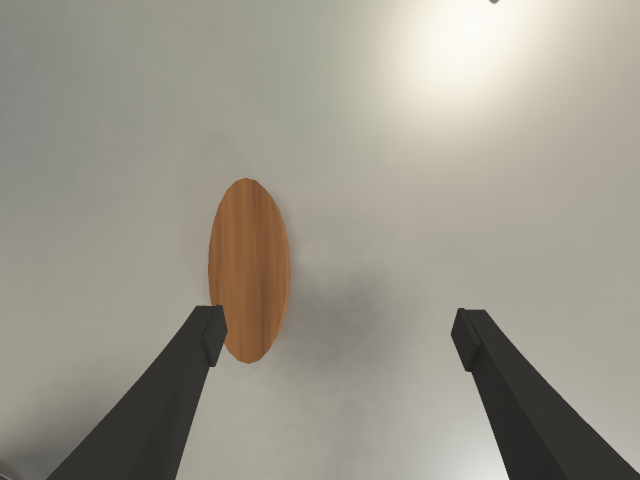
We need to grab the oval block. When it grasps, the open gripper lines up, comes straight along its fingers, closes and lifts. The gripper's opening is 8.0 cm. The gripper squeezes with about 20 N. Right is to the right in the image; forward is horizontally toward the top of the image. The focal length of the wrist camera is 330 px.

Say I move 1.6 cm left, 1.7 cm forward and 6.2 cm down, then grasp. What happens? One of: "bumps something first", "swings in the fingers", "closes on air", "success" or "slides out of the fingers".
bumps something first

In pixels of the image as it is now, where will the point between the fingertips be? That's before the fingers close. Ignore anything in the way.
(305, 266)

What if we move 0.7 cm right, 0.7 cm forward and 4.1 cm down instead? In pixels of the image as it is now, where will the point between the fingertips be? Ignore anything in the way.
(350, 287)
